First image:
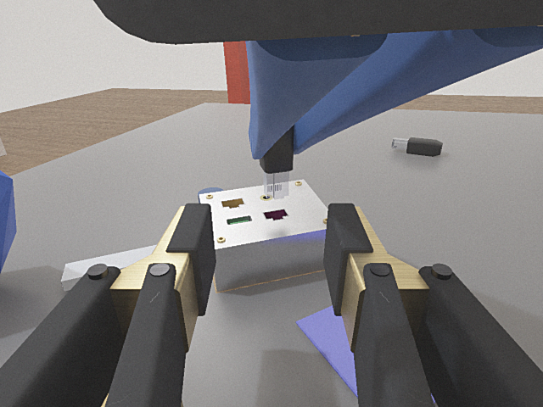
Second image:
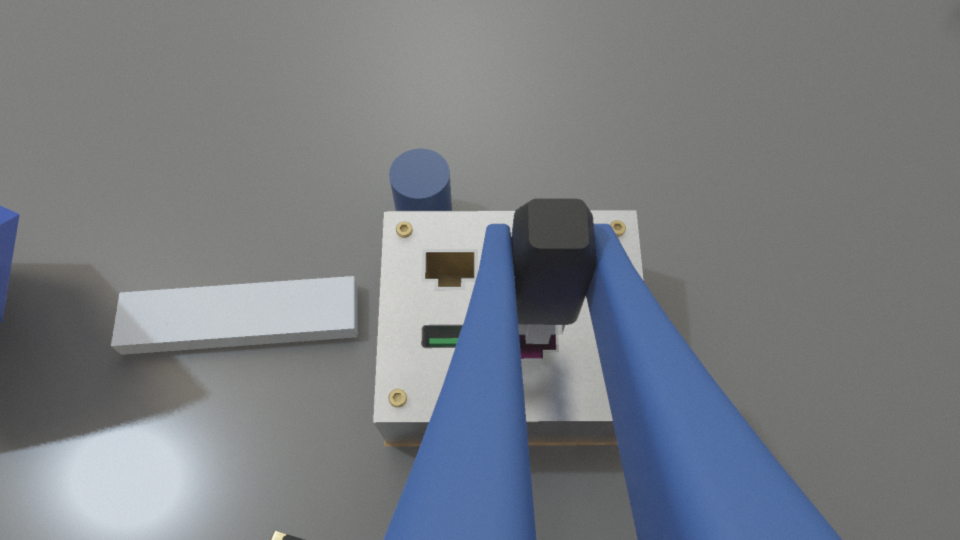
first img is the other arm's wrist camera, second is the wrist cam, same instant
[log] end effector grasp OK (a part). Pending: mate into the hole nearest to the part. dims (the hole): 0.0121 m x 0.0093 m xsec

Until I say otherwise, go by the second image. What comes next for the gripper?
Tilt the part's rear end 3° nearer to the camera, pivoting on its tip. Shift the part 1 mm to the left and 1 mm further from the camera. Then slide it straight in.
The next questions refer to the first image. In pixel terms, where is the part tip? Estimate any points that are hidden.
[276, 194]
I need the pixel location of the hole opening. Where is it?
[275, 214]
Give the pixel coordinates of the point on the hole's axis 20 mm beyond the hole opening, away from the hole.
[274, 180]
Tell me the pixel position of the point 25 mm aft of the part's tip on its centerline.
[275, 148]
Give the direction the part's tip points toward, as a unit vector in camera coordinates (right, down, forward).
[0.02, 0.88, 0.47]
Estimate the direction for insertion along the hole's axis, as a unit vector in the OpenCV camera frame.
[0.02, 0.86, 0.51]
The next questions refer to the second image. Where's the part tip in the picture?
[536, 321]
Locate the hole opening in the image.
[530, 335]
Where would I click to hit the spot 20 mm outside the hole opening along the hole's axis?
[536, 306]
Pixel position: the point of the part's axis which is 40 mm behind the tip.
[554, 238]
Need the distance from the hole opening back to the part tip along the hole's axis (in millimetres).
12 mm
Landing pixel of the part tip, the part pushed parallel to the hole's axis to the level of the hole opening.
[532, 338]
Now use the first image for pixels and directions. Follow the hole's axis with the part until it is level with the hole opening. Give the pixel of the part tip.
[276, 214]
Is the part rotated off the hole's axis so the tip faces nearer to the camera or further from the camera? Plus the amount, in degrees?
Nearer, 3°
